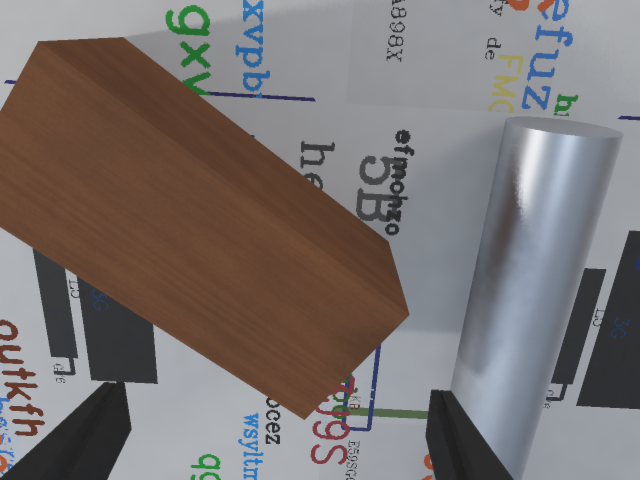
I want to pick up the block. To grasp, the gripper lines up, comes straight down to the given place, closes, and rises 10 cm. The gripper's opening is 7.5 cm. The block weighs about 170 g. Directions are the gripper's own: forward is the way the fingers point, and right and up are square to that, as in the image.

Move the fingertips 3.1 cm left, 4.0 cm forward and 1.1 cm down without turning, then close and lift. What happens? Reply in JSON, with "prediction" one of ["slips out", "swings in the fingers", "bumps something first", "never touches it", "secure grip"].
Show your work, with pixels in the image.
Open fingertips: [82, 347] and [308, 353]
Their height above the table: 3.5 cm
Way in: a finger hits the block at [312, 369].
Answer: {"prediction": "bumps something first"}
